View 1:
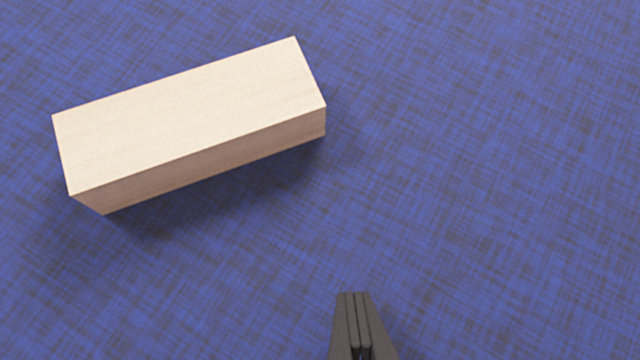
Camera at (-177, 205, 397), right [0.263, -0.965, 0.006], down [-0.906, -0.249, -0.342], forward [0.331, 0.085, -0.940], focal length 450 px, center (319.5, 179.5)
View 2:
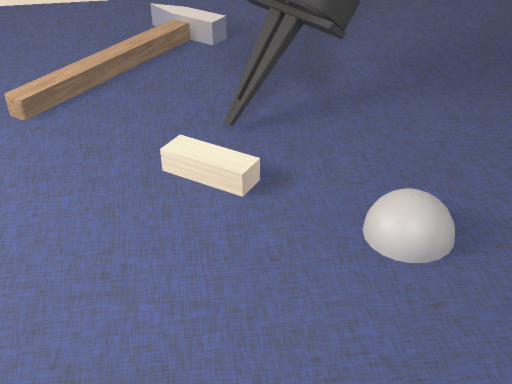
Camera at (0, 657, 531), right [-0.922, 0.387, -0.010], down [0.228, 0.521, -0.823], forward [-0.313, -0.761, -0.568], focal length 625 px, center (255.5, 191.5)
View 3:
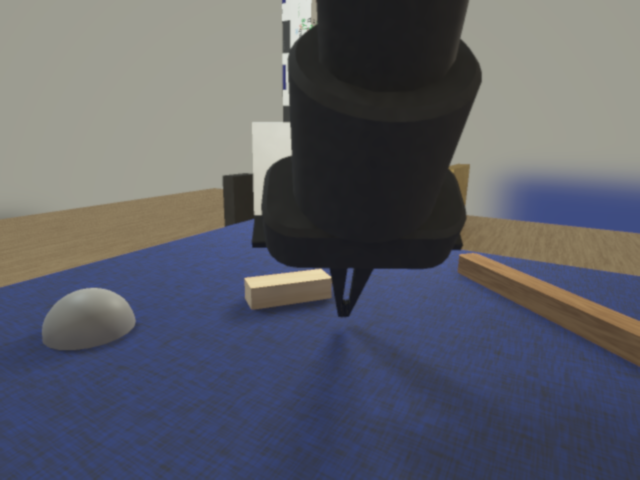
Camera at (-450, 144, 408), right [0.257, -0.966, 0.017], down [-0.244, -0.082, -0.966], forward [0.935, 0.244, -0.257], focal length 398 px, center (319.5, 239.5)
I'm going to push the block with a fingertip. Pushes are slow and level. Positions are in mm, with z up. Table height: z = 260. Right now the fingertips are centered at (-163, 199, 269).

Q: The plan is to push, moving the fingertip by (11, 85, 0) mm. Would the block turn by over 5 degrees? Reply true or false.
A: true

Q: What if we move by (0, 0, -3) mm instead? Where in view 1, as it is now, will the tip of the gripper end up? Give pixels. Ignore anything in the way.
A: (352, 298)
